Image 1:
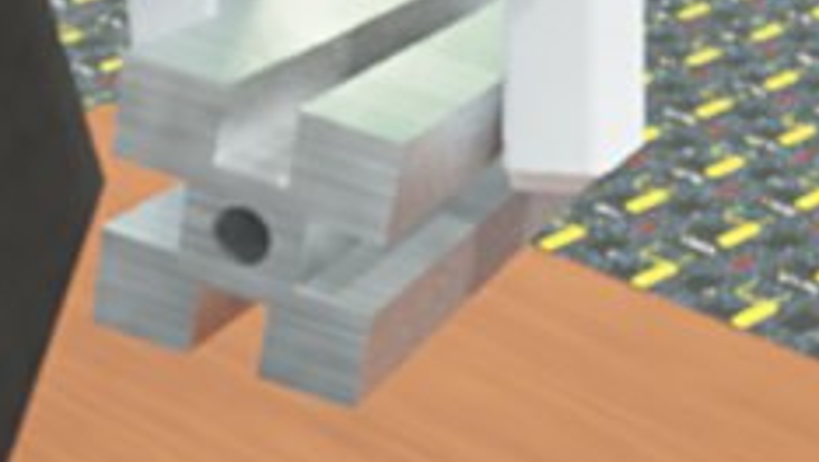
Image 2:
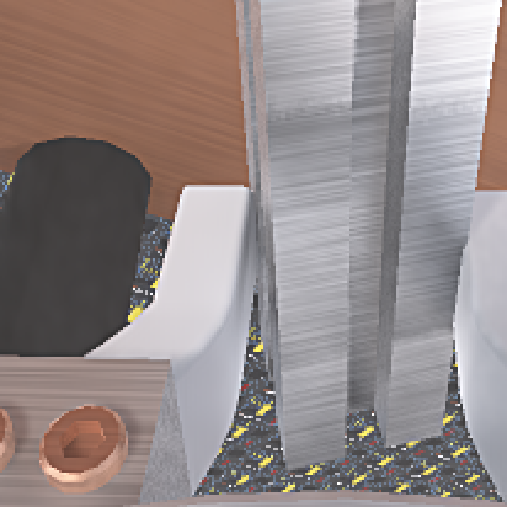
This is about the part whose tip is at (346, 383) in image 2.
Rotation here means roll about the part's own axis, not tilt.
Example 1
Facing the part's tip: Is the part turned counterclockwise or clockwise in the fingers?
clockwise

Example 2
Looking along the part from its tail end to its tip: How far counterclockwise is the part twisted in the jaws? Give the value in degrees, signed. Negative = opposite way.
15
